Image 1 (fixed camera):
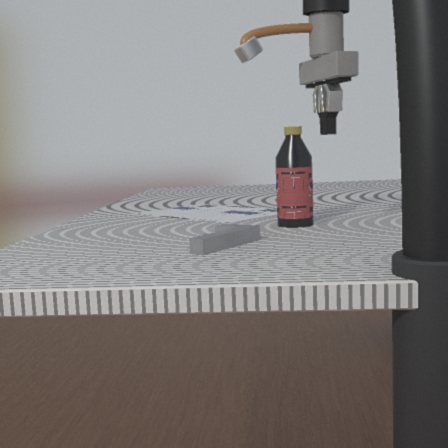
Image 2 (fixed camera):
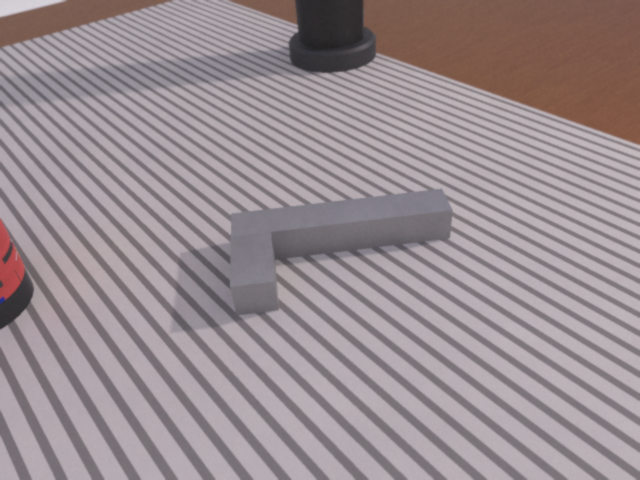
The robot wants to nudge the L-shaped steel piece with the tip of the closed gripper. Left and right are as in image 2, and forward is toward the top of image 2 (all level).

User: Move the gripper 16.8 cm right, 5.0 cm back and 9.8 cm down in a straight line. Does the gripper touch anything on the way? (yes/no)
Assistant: no
